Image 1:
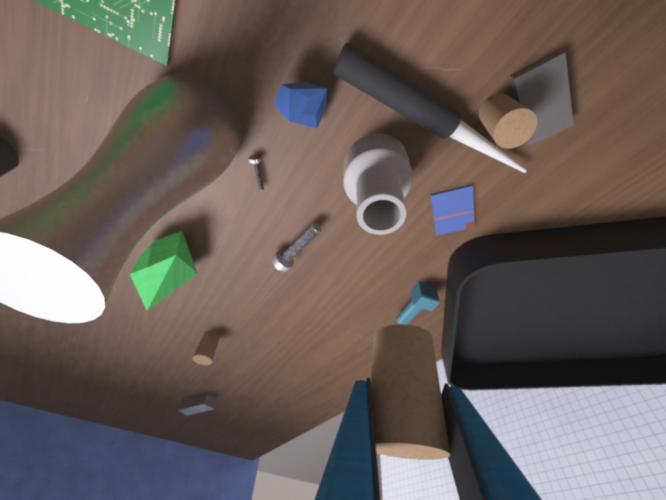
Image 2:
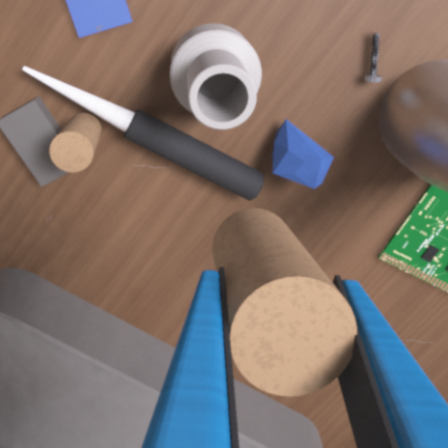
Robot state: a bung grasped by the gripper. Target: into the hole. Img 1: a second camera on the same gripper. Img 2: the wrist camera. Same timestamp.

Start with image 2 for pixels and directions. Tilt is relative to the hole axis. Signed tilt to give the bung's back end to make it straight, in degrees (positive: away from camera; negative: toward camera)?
+7°
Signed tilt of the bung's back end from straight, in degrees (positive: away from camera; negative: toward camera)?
-7°
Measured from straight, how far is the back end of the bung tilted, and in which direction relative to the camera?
7°, toward the camera
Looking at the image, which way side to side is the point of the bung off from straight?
Left
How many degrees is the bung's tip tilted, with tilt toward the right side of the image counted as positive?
-5°
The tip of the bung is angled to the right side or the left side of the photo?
It is angled to the left side.
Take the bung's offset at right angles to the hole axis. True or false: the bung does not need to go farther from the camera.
True
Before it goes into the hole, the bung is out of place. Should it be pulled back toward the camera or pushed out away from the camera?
Pulled back
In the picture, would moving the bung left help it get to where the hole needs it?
No
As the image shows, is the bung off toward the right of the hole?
No
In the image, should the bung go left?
No
